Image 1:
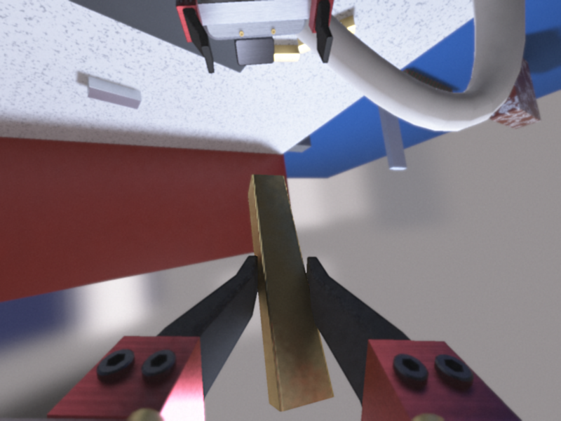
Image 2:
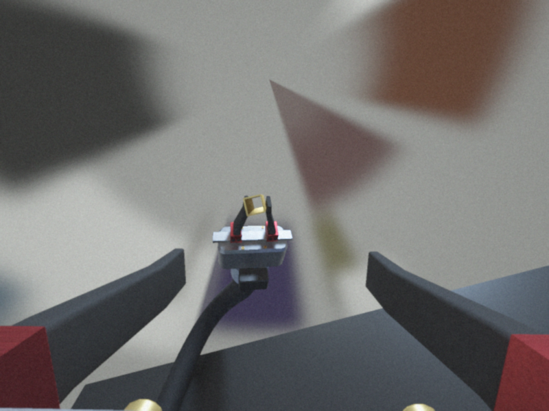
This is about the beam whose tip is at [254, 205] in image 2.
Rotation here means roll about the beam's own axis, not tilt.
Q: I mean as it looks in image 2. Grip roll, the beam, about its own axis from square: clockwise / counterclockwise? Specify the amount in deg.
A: counterclockwise, 14°
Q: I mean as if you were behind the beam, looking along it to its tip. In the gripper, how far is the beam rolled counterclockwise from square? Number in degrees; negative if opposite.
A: -14
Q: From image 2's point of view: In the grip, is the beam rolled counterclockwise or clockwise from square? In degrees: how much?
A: counterclockwise, 14°
